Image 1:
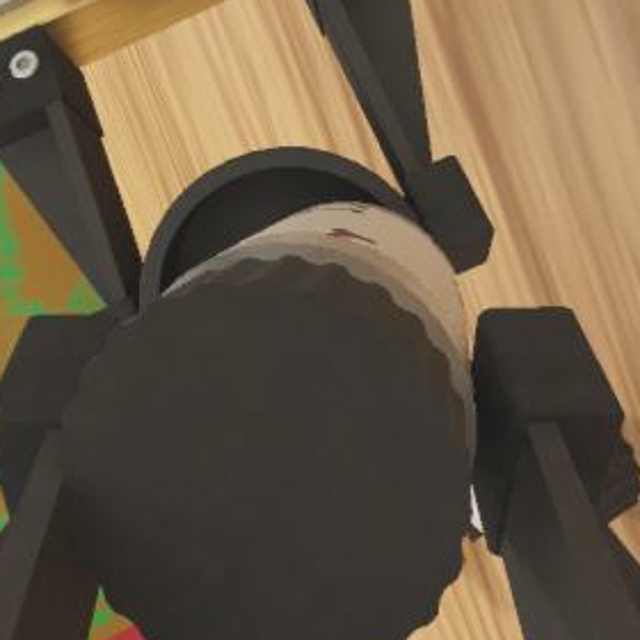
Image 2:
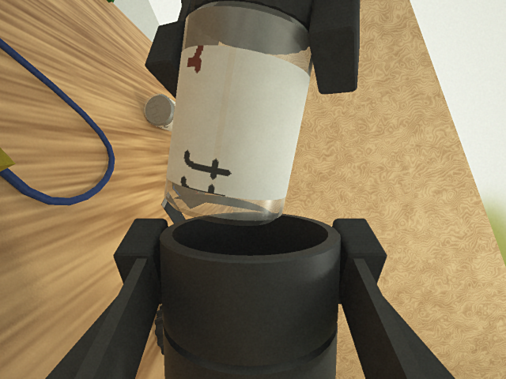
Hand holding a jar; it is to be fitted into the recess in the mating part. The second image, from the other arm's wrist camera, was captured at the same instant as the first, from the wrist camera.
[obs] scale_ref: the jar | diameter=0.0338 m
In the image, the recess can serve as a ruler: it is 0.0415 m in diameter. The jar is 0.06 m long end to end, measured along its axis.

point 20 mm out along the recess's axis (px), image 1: (288, 328)
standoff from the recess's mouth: 5.0 mm
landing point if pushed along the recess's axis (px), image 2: (223, 224)
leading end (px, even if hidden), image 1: (349, 312)
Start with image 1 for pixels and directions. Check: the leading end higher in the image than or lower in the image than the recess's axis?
lower
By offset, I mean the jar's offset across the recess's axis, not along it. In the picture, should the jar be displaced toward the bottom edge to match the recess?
No
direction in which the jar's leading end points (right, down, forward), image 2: [-0.18, 0.97, 0.17]
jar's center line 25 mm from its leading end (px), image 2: (238, 120)
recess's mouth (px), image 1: (289, 298)
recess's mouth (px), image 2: (250, 228)
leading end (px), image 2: (223, 207)
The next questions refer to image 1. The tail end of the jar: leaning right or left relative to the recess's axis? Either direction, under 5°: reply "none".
left
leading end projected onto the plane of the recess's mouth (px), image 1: (346, 305)
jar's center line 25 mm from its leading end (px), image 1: (323, 359)
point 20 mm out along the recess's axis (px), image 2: (250, 155)
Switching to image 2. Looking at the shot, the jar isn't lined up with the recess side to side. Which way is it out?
Left
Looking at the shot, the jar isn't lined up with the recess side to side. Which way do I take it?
Right
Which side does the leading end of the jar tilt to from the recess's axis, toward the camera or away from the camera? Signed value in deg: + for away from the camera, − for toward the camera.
4
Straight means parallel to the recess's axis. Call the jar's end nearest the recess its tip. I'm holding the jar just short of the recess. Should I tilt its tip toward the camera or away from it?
Toward the camera.
